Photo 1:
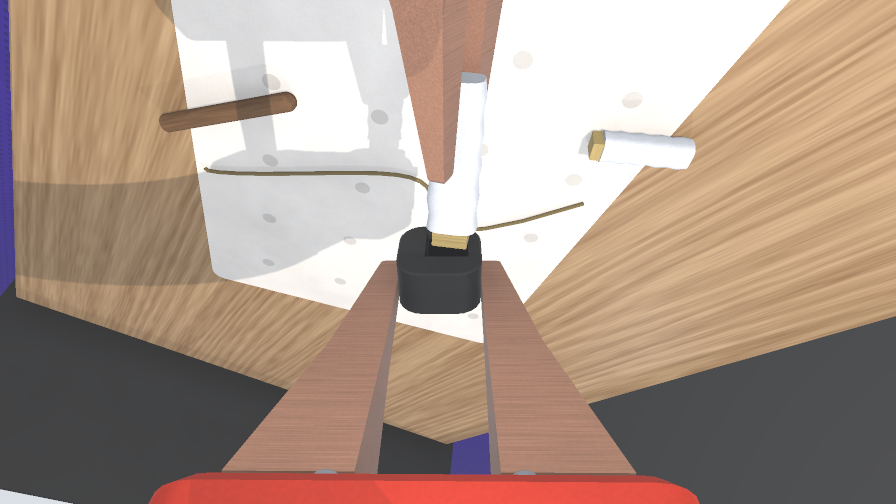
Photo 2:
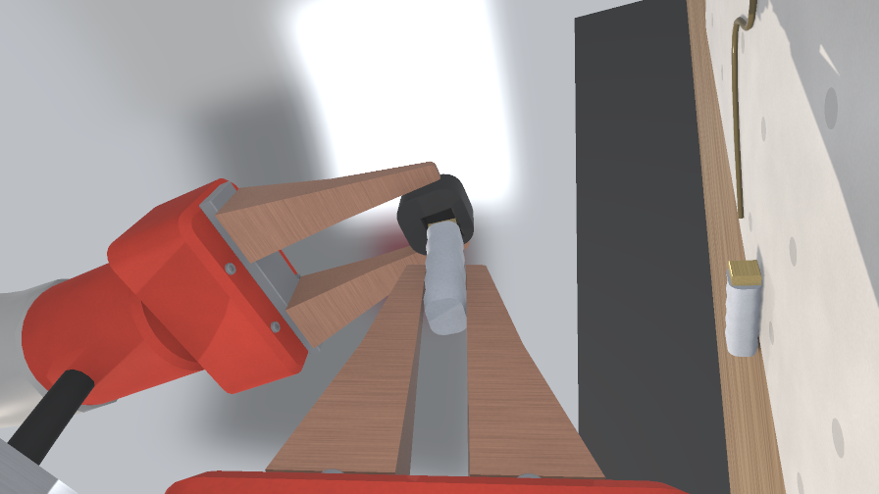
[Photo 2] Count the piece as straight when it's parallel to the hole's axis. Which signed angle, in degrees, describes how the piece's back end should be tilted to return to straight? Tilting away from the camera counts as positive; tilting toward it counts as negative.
-2°
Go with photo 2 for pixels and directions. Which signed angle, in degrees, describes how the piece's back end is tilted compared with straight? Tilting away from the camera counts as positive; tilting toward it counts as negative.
+2°
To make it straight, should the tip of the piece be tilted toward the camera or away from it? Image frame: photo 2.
The tip should be tilted 2° away from the camera.
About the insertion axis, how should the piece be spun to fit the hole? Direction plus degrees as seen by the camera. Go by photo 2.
CCW 9°
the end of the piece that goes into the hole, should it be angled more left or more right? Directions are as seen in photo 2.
right
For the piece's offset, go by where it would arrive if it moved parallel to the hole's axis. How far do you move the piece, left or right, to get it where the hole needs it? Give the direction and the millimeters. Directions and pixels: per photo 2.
1.1 mm left
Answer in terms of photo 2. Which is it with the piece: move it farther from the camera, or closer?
Move it closer to the camera, 1.2 mm.
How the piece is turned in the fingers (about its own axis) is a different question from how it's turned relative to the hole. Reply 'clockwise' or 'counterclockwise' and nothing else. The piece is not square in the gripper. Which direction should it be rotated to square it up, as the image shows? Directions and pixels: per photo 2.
clockwise
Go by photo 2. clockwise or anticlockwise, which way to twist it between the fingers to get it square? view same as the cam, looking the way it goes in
clockwise
